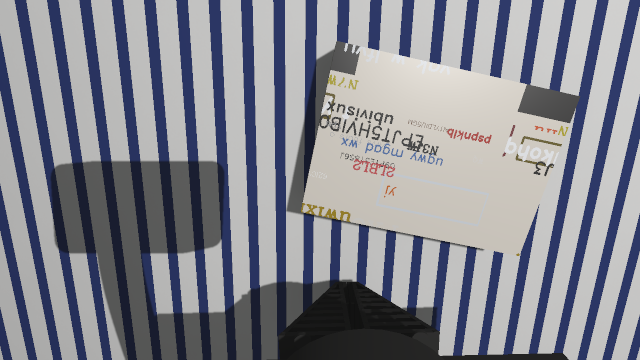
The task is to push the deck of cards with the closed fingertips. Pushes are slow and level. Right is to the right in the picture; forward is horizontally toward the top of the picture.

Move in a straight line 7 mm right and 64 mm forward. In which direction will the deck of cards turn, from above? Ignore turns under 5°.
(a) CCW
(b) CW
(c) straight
b
